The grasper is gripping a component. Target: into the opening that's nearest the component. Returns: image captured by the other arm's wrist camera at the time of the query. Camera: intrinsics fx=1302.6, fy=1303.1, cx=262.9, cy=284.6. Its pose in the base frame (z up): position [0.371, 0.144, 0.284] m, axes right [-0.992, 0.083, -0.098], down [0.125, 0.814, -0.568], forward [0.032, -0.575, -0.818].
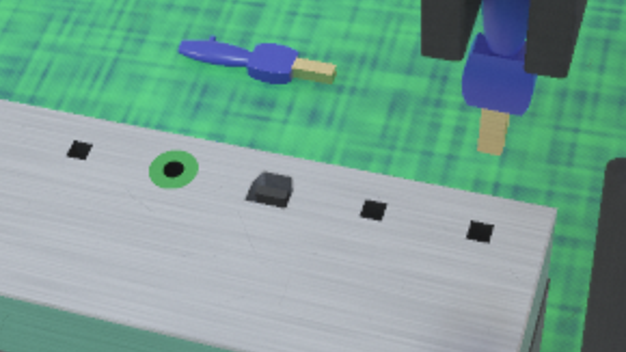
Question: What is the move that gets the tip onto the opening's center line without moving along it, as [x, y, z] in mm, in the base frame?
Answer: [0.9, -0.9, 0.0]
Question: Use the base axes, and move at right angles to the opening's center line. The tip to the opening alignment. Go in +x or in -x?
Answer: +x
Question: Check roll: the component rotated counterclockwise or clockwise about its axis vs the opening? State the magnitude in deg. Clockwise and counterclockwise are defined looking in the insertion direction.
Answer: Can't tell exactly from this view: somewhere between 12 degrees clockwise and 17 degrees counterclockwise. A closer look or another angle would help.
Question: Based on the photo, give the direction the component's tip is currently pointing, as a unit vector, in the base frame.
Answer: [0.01, -0.09, -1.00]
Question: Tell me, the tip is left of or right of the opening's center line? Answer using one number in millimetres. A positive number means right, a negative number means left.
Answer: 1
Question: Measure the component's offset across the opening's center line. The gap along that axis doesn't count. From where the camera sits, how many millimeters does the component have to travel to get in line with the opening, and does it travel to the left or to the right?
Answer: 1 mm, to the left
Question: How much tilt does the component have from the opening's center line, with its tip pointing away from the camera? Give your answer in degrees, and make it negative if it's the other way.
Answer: 5
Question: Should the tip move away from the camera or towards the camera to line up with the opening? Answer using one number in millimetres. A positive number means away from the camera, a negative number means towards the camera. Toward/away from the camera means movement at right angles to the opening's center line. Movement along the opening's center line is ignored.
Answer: 1
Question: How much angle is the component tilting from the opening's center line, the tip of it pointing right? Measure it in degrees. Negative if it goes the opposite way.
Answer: -2
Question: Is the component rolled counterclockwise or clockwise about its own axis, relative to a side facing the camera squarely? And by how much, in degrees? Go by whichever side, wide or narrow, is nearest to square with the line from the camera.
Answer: Hard to tell from this view: probably between 13 degrees clockwise and 16 degrees counterclockwise. A closer look or another angle would help.
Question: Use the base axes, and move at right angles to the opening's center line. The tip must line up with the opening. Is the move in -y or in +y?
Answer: -y
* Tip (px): (491, 144)
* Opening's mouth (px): (480, 231)
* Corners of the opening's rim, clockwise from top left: (471, 220), (494, 225), (489, 243), (465, 238)
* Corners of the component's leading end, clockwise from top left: (482, 132), (506, 137), (500, 156), (477, 151)
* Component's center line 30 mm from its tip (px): (505, 30)
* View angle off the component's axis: 36 degrees
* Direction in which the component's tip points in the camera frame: [0.08, 0.49, 0.87]
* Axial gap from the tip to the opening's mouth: 26 mm
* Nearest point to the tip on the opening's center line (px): (485, 141)
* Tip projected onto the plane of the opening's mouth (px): (485, 235)
